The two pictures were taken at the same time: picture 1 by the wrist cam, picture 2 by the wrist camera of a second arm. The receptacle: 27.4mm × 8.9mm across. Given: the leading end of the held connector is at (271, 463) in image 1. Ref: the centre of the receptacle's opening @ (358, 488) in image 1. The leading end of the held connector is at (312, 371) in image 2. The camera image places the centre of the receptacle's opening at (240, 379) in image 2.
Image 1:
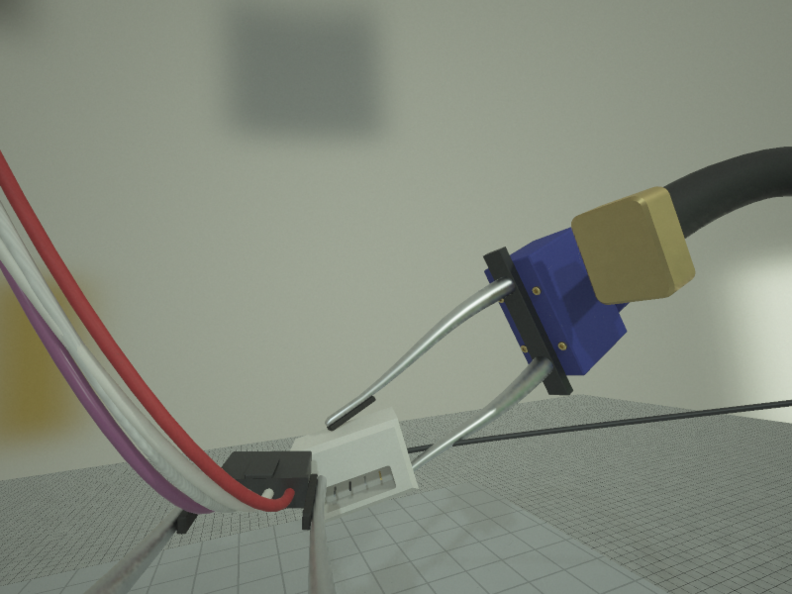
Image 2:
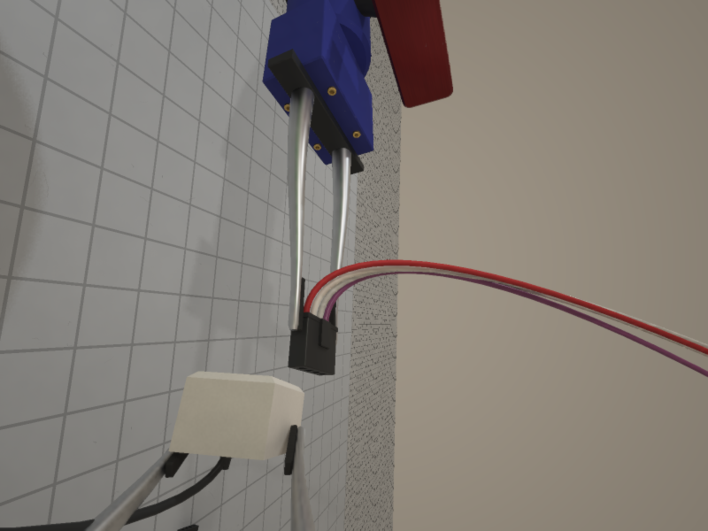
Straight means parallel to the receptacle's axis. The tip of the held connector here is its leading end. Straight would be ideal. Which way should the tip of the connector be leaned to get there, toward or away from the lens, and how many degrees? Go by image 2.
Away from the lens, 2°
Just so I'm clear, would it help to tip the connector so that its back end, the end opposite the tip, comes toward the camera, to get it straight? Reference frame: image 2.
Yes
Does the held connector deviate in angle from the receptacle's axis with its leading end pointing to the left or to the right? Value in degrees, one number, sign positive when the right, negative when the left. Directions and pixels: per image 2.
3
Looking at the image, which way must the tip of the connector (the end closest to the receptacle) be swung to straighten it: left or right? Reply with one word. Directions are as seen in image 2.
left
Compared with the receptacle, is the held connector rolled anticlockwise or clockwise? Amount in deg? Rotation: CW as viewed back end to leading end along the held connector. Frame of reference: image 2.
Clockwise, 19°
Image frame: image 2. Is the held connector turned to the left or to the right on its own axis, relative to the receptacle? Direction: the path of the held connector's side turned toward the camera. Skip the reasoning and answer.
Left
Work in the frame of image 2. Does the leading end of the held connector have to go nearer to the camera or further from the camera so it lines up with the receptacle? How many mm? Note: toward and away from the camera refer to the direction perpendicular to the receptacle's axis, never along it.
Nearer, 17.9 mm
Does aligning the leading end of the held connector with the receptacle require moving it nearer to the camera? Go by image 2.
Yes
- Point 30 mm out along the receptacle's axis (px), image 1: (360, 530)
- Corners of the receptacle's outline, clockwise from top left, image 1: (318, 490), (389, 464), (396, 487), (325, 513)
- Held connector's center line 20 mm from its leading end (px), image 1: (259, 490)
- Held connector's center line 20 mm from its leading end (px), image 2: (315, 325)
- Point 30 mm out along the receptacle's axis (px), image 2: (255, 300)
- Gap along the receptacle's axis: 7.1 mm
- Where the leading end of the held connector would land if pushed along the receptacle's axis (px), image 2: (310, 388)
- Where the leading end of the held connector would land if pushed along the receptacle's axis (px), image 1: (275, 456)
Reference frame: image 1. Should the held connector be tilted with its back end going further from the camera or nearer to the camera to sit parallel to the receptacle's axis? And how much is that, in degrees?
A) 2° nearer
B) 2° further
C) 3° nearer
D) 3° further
C
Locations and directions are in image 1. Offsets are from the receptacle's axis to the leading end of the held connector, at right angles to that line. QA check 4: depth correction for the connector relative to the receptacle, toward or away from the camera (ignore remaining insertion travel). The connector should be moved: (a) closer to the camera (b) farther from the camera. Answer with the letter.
b
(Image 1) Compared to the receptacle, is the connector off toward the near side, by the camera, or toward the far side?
Toward the near side, 6.6 mm.
